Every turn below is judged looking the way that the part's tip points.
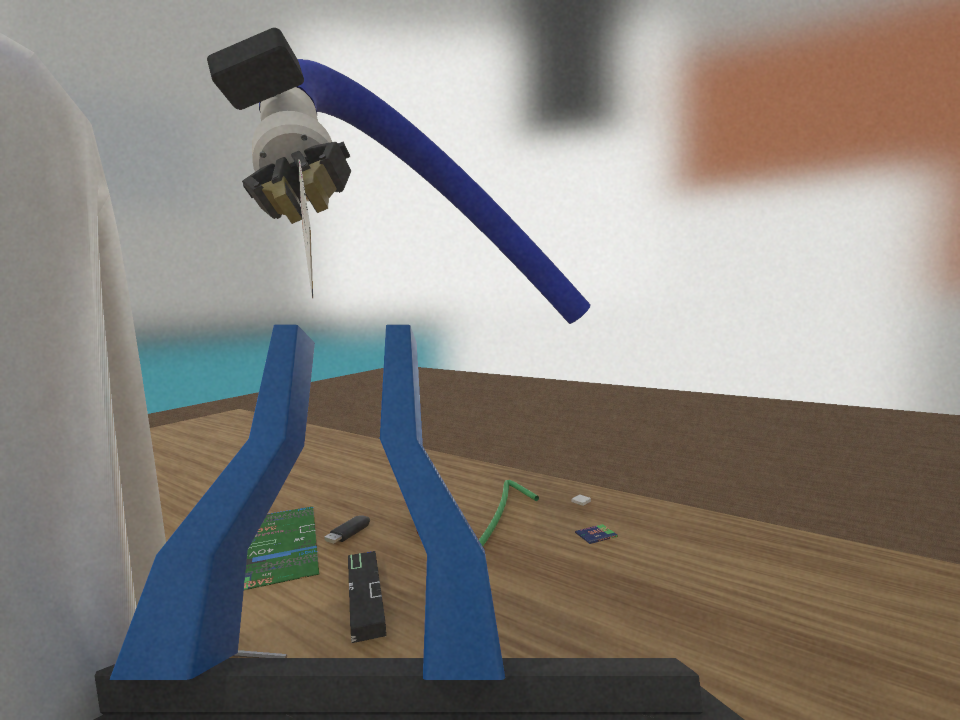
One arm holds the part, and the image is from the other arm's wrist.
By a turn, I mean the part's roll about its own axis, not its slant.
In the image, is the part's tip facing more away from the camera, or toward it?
toward

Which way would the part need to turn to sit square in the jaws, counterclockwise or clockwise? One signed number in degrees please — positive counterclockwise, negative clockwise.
-26.8

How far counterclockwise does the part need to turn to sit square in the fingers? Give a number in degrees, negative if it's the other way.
-26.8
